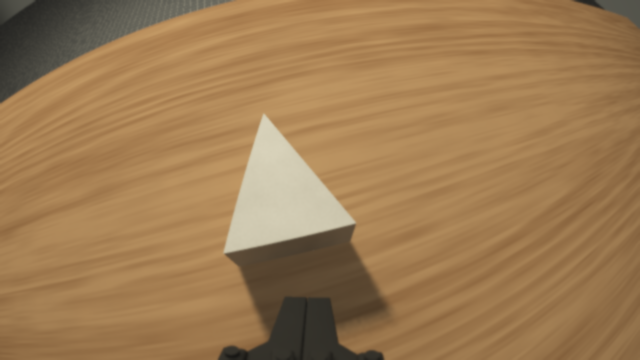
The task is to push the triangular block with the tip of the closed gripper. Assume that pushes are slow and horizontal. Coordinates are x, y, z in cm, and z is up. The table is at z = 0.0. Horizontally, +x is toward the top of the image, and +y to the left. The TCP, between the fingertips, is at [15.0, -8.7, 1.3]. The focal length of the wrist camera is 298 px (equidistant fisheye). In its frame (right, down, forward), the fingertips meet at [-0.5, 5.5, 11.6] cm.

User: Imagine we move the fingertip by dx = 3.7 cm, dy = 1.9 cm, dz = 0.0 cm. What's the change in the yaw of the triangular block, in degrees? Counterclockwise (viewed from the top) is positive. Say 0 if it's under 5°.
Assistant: -19

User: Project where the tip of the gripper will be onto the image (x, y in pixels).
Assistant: [266, 229]

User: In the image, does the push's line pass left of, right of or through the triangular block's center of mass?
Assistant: Left of it
